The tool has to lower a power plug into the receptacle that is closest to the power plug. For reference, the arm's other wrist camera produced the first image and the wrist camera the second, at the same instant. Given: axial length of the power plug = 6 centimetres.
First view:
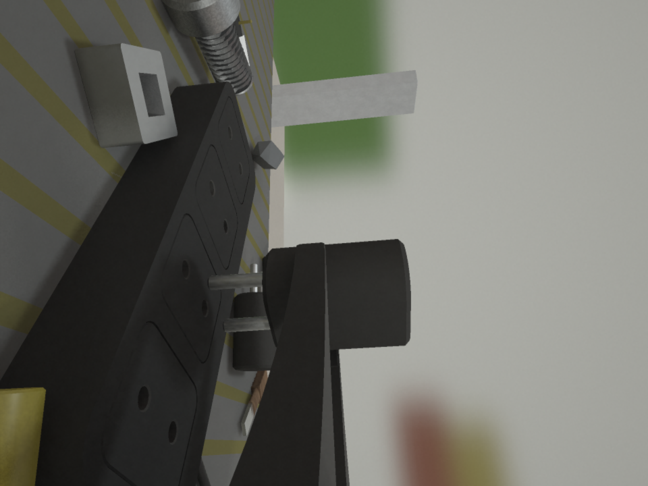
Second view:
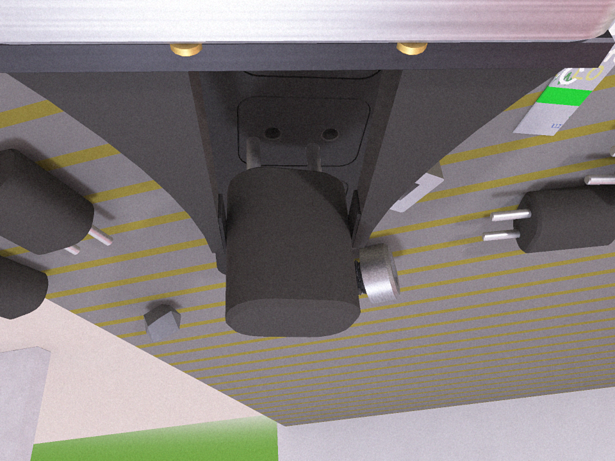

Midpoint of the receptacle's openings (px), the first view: (196, 289)
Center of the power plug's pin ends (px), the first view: (217, 305)
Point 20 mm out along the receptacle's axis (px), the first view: (258, 285)
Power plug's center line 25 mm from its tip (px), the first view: (293, 300)
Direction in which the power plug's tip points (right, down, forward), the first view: [-0.99, 0.08, 0.08]
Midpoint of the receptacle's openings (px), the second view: (301, 134)
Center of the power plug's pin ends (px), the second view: (283, 143)
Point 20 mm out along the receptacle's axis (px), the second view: (305, 184)
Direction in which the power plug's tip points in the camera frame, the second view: [-0.07, -0.86, 0.51]
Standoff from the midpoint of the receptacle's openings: 5.3 mm
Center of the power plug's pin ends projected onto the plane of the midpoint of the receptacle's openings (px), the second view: (282, 130)
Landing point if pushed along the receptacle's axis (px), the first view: (201, 306)

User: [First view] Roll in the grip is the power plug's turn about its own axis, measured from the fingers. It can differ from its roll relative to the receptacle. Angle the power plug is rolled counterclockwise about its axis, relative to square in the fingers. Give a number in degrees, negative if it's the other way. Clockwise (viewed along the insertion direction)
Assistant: -11

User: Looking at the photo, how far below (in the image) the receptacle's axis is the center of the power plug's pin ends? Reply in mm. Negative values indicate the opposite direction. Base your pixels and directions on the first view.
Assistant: 5.5

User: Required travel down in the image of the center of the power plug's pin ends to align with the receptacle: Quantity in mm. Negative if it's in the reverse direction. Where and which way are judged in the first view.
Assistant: -5.5

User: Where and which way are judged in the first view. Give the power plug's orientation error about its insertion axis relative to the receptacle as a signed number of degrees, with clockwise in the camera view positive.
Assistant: 8°

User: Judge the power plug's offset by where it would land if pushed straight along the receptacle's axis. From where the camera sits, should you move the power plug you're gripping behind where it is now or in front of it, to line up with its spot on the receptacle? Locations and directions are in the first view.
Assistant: In front

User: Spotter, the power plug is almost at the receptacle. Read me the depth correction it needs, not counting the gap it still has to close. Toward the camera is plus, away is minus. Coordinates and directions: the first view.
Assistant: +3.7 mm

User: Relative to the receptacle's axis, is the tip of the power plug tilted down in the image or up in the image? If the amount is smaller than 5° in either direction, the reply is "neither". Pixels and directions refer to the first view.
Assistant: neither

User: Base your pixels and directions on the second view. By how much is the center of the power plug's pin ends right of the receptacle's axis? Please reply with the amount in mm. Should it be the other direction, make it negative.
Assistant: -6.1

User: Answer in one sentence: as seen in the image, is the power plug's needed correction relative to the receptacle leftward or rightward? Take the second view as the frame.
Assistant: Its needed correction is rightward.
